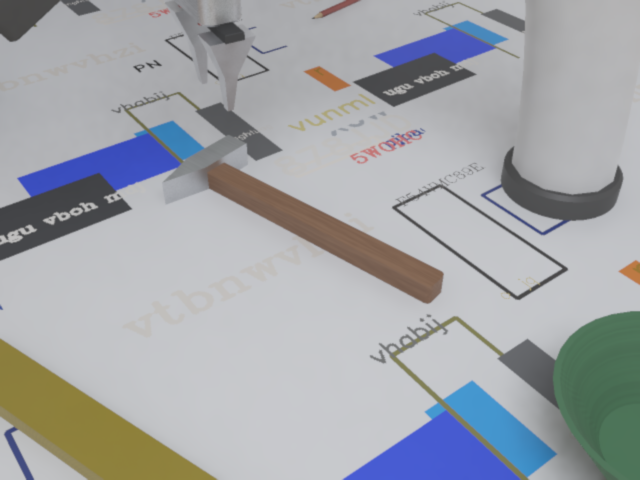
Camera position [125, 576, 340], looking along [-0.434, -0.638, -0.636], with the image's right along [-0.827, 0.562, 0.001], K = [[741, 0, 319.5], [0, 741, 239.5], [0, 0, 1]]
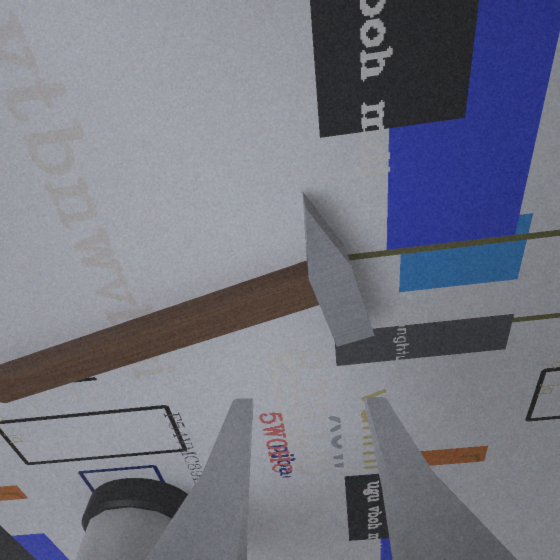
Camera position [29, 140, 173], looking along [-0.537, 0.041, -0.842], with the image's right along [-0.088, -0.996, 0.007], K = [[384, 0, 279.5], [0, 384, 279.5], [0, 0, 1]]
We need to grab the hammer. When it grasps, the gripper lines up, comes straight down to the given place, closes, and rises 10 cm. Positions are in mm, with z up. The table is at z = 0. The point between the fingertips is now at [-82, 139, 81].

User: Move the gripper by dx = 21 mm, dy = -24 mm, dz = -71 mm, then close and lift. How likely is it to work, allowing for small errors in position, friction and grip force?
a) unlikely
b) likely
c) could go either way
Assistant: c

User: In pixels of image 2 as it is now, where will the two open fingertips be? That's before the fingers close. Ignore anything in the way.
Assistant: [304, 250] and [387, 249]

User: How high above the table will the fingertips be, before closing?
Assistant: 10 mm

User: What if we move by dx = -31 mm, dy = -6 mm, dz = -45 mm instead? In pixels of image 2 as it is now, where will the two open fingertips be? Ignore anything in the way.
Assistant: [277, 369] and [358, 368]

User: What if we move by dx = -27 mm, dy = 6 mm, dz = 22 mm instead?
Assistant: [242, 504] and [357, 503]

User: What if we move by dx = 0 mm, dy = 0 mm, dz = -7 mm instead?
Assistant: [253, 385] and [360, 384]

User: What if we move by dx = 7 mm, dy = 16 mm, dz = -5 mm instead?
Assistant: [208, 380] and [319, 379]
